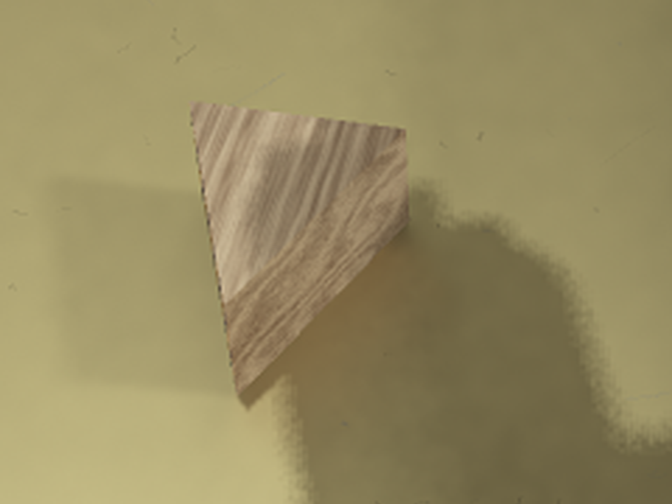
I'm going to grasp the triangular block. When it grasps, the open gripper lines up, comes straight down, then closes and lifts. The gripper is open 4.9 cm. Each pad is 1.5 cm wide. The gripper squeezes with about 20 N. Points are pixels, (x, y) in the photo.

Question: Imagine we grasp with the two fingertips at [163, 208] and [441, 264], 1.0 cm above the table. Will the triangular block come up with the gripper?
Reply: Yes.
